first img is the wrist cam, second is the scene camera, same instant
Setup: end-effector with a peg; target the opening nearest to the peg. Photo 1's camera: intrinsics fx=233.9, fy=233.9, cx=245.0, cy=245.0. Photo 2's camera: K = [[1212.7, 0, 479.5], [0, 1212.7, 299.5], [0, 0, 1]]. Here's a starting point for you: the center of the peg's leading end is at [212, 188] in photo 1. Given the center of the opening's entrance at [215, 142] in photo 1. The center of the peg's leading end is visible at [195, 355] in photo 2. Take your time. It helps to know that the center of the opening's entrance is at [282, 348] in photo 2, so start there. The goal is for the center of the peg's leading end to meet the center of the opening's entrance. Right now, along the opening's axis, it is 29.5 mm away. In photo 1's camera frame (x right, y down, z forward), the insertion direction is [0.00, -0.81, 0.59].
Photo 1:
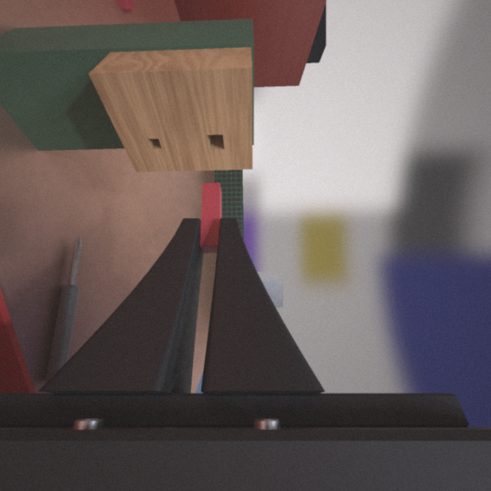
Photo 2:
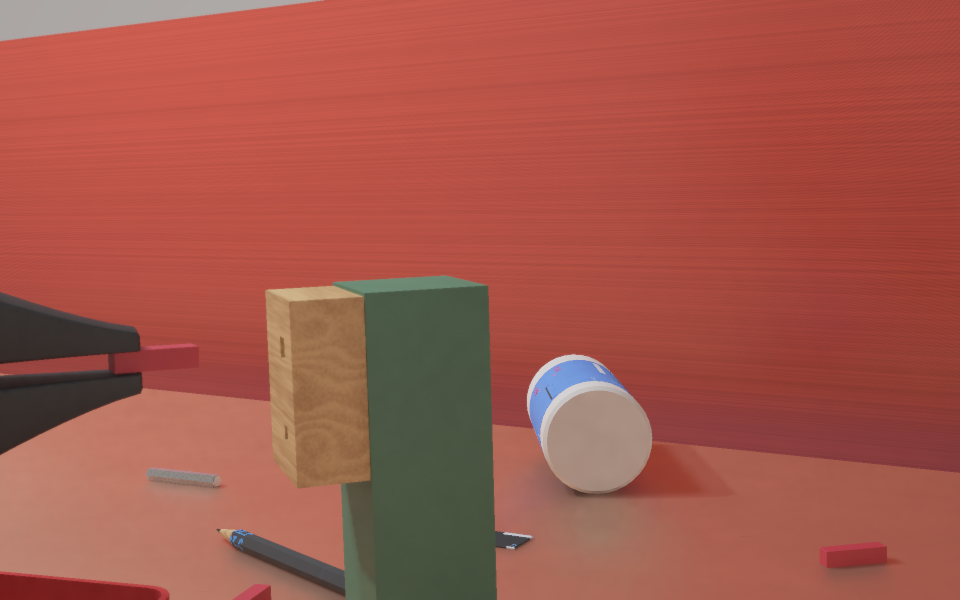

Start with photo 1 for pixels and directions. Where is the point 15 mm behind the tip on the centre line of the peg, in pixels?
[211, 219]

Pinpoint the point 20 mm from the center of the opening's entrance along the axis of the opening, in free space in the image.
[212, 168]

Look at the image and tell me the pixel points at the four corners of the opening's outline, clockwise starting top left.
[206, 135], [222, 134], [224, 149], [209, 149]

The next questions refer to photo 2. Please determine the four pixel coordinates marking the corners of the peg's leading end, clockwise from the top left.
[191, 343], [199, 346], [199, 367], [192, 364]

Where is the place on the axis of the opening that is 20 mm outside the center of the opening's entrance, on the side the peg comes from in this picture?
[223, 352]

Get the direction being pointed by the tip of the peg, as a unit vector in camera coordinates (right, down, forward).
[0.85, -0.05, 0.53]

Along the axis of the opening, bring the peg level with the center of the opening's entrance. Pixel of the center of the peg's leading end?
[284, 348]

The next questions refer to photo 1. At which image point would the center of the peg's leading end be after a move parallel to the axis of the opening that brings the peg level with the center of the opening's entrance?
[217, 148]

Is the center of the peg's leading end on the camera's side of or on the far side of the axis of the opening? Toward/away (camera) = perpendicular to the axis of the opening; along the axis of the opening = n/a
far side

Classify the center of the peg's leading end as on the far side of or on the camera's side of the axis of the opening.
far side

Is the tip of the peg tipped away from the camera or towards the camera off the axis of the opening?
towards

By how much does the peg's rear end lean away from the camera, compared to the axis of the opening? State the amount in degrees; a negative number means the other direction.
12

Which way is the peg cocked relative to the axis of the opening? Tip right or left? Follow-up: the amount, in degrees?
5 degrees left

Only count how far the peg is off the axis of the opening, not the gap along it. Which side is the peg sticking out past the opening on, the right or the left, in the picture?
right

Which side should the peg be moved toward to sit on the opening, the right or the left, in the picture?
left

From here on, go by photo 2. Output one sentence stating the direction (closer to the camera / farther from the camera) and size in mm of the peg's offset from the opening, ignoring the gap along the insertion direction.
The peg is 3.0 mm closer to the camera.

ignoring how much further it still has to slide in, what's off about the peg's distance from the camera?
it's too close

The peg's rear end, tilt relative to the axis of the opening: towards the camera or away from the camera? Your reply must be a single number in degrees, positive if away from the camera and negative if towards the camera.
-13

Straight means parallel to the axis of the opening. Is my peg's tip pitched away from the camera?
Yes.
